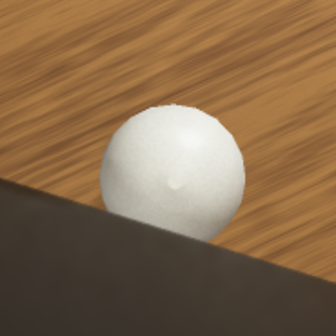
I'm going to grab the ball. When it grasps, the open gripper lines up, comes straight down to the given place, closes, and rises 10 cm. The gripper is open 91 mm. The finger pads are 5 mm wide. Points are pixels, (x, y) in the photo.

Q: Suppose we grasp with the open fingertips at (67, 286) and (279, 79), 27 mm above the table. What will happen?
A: It's held firmly, and lifts cleanly.
